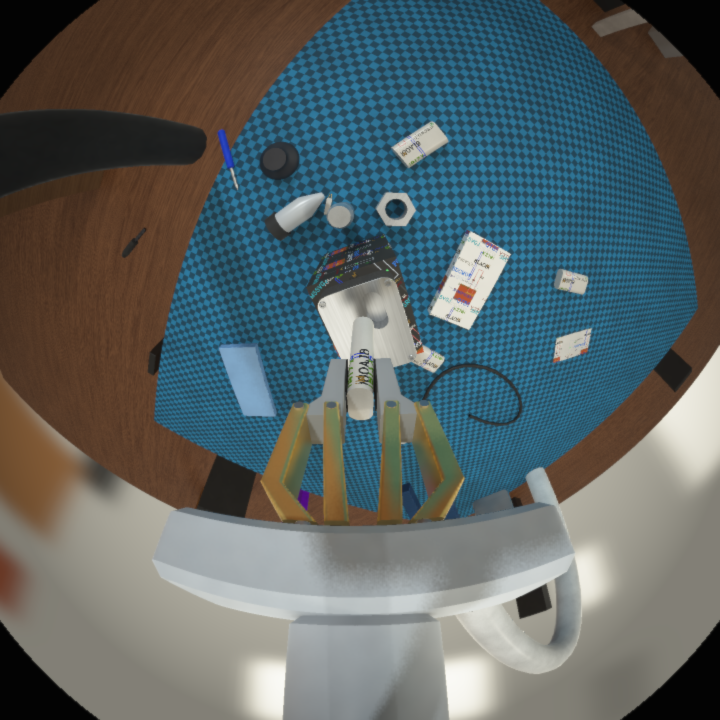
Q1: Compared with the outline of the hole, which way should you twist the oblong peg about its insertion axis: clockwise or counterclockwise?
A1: Twist it counterclockwise.
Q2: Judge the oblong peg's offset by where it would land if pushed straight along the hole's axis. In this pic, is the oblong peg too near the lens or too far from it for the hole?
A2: Too far
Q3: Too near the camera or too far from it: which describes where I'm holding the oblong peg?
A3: Too far from it.
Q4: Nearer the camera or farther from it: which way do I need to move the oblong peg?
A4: Nearer the camera.
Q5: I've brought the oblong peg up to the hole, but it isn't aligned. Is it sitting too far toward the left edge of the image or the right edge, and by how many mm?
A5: The left edge, 10 mm
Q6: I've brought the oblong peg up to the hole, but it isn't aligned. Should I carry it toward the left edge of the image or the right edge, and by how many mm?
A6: The right edge, 10 mm
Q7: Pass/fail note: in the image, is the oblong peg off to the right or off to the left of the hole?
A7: Off to the left
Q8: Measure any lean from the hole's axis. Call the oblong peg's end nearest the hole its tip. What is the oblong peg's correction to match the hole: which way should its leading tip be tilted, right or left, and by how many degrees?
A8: Left, 3 degrees
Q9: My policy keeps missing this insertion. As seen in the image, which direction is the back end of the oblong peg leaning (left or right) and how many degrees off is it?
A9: Left, 3 degrees
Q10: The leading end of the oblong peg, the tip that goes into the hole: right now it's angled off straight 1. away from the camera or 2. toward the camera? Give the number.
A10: 2
